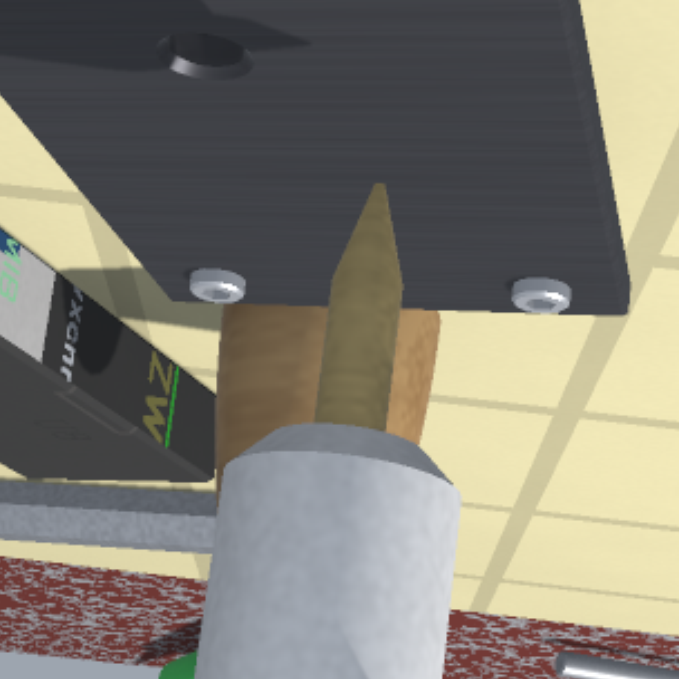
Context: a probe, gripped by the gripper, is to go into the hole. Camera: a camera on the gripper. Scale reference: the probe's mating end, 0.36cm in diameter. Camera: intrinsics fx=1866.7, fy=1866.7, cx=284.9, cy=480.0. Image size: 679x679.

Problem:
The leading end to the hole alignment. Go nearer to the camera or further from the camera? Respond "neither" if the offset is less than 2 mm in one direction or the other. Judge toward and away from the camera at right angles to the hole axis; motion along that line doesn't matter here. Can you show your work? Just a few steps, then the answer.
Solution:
Leading end at (379, 185), hole at (204, 57)
Gap along the axis ≈ 7.4 mm
Pushed straight in, it lands at (395, 55)
Its miss has a component of 28.0 px nearer to the camera
Scale that way ≈ 8.65 px/mm
Offset = 28.0 / 8.65 = 3.2 mm
Answer: further
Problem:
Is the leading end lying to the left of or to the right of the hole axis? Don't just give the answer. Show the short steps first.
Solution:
Leading end at (379, 185), hole at (204, 57)
Gap along the axis ≈ 7.4 mm
Pushed straight in, it lands at (395, 55)
Its miss has a component of 188.5 px to the right
Scale that way ≈ 18.76 px/mm
Offset = 188.5 / 18.76 = 10.0 mm
Answer: right
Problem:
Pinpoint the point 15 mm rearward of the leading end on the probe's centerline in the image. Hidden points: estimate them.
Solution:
(345, 463)
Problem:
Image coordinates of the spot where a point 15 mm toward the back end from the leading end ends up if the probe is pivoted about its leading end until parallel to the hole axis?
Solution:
(346, 464)
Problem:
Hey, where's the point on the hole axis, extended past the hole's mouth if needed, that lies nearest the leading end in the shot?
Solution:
(186, 183)
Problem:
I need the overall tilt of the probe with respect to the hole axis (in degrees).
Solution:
0
